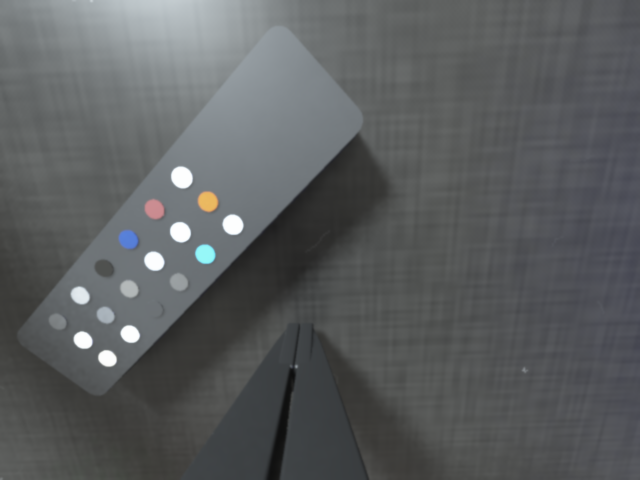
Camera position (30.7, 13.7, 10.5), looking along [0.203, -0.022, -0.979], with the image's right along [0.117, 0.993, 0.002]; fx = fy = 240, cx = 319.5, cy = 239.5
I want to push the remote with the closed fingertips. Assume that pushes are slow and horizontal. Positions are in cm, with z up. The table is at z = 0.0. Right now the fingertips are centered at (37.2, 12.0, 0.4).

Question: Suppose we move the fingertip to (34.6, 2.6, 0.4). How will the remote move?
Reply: It slides, and turns clockwise by about 25° (seen from above).
